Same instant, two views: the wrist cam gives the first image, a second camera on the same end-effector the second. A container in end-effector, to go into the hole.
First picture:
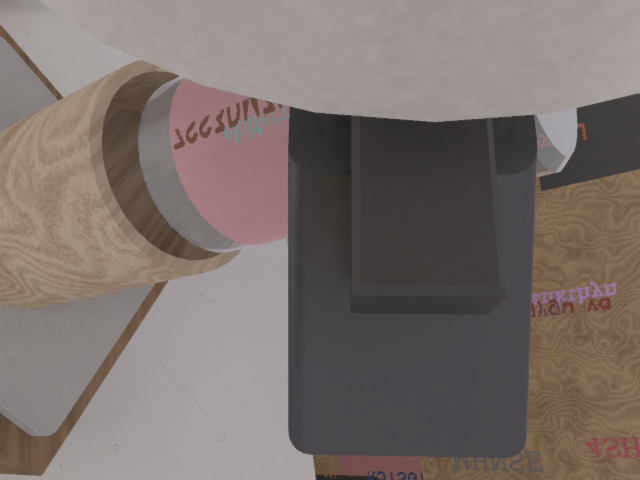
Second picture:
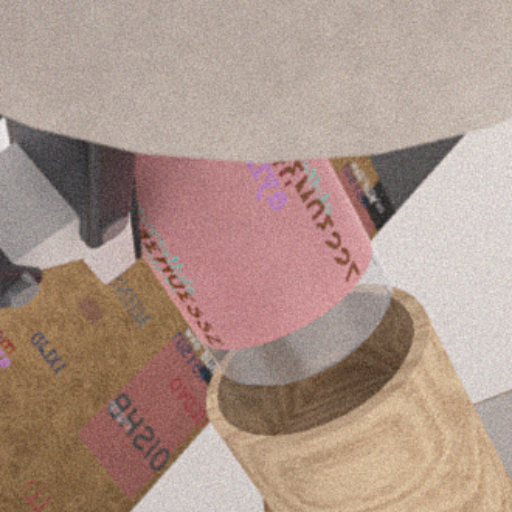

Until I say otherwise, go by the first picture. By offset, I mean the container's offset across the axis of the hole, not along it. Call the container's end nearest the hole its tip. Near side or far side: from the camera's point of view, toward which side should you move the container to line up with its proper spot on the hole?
Far side
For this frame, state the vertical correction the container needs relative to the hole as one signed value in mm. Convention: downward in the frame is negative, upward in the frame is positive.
+2 mm
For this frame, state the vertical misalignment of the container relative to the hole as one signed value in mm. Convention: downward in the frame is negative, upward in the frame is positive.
-2 mm
